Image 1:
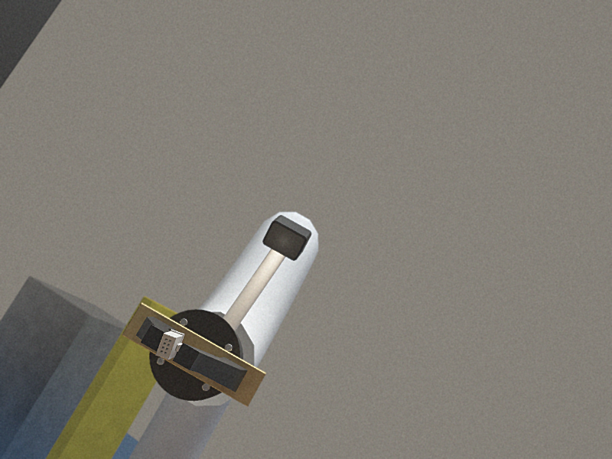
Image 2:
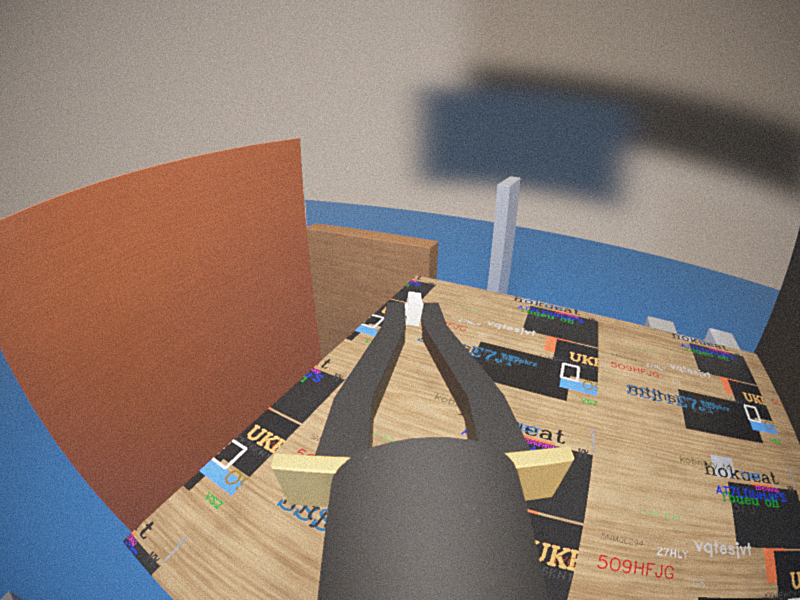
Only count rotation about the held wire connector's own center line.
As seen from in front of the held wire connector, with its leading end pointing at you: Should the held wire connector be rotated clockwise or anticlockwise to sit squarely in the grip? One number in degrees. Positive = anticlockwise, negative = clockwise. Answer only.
-9.1
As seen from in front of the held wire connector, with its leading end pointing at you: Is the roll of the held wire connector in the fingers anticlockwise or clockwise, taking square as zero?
Anticlockwise
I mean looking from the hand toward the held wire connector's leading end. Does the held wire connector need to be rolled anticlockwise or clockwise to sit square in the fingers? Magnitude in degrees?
Anticlockwise, 9.1°
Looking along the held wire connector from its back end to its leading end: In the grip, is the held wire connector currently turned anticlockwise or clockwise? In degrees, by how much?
Clockwise, 9.1°
